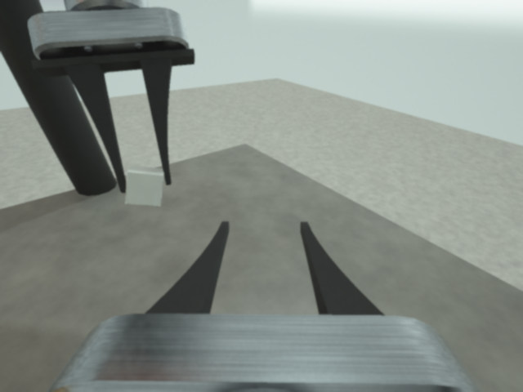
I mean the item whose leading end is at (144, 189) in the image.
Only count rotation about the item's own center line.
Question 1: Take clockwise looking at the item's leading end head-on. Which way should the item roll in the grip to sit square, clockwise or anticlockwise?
Anticlockwise
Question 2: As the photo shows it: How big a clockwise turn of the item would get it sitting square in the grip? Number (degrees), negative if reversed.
-17.0
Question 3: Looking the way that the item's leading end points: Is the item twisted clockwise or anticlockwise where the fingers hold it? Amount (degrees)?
17.0 degrees anticlockwise
